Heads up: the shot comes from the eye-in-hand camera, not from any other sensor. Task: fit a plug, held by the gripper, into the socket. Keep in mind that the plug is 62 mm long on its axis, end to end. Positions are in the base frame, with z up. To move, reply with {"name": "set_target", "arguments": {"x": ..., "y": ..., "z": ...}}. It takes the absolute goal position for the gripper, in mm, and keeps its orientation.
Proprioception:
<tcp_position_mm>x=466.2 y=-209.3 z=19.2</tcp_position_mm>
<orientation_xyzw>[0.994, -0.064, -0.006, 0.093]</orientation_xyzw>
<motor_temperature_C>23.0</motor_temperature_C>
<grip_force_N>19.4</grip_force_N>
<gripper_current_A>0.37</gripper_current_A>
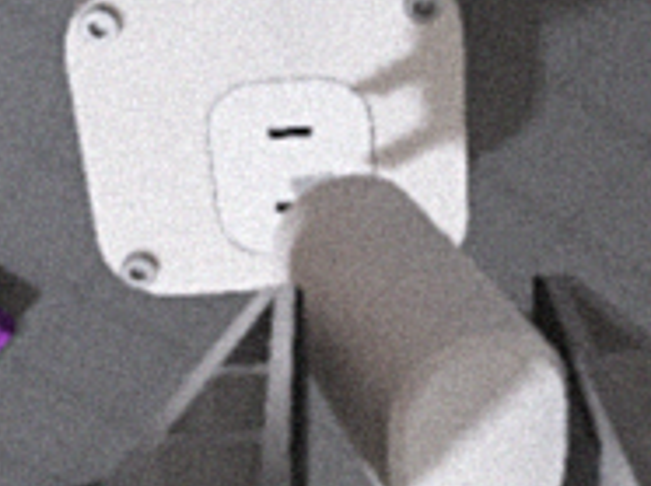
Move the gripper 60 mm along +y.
{"name": "set_target", "arguments": {"x": 466.2, "y": -149.3, "z": 19.2}}
